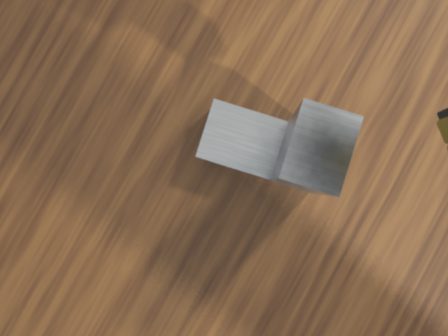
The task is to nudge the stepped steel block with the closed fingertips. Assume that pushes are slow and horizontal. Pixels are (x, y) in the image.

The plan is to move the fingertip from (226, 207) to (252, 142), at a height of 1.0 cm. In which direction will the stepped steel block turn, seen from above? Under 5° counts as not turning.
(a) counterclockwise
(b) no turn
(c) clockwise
c

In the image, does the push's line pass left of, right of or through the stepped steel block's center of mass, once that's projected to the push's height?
Left of it

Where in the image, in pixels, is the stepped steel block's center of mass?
(287, 150)

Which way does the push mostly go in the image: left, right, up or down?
up
